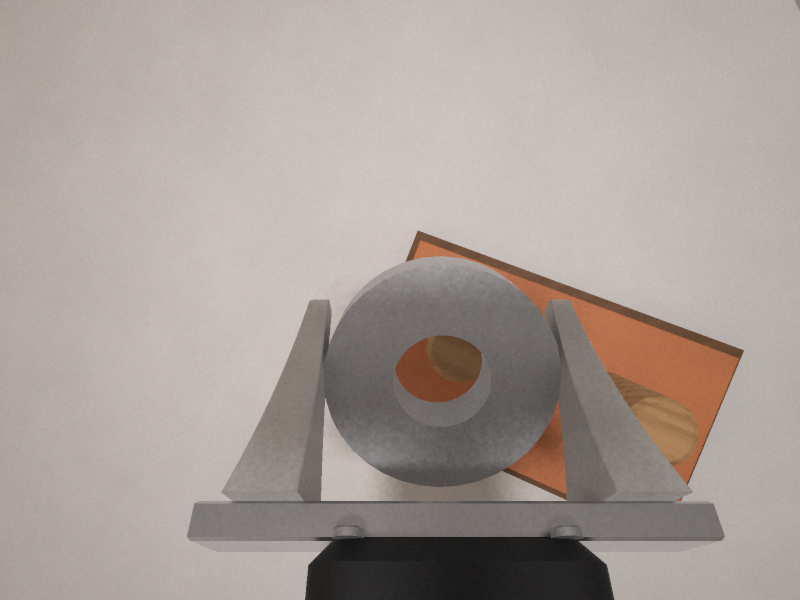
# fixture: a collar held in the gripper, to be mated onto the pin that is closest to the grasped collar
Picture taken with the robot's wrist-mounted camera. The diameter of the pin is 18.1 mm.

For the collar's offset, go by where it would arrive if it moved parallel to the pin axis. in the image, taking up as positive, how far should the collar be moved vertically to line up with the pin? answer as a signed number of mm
+1.8 mm
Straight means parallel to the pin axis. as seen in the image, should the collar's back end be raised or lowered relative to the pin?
it should be raised.
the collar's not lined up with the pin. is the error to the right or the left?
to the left
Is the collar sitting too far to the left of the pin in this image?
Yes
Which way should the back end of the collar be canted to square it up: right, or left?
It should be canted left.
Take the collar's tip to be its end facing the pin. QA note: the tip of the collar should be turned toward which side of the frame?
Right
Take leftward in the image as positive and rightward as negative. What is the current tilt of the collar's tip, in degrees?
10°
